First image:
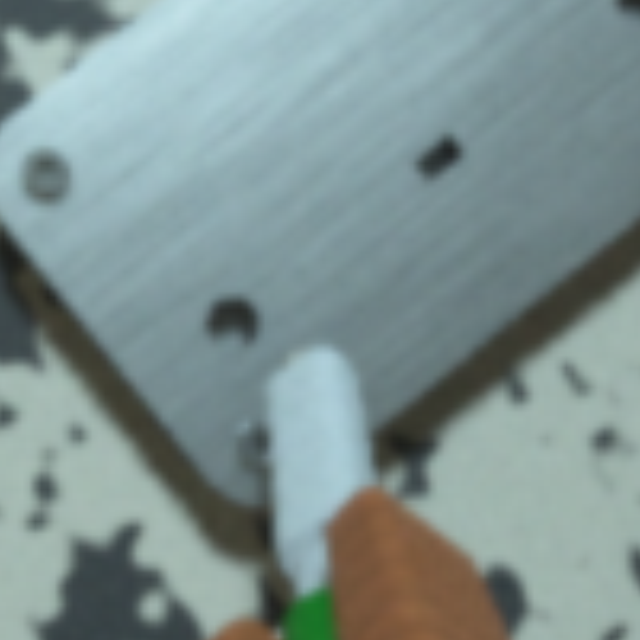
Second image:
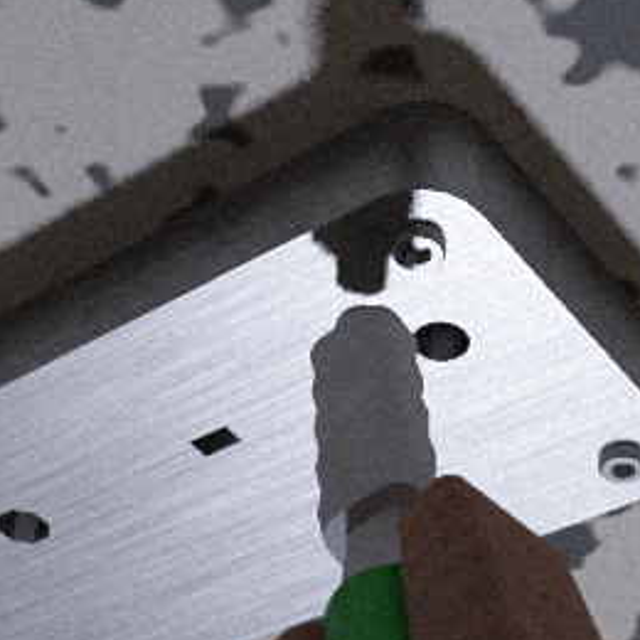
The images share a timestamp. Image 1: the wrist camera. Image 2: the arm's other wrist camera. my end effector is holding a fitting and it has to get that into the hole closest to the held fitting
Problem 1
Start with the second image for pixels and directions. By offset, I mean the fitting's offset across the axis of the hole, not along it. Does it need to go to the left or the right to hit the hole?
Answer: right
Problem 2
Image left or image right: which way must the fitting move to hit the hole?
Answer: Image right
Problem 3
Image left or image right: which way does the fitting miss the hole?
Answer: Image left
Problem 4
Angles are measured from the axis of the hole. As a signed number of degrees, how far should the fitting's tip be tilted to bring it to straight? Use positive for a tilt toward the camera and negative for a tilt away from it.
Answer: +24°
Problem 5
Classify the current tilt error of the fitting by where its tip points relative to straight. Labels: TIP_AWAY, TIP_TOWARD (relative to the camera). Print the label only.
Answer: TIP_AWAY
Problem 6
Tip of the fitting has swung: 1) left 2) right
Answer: 1
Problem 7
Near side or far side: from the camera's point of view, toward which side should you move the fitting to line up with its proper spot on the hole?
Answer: Far side
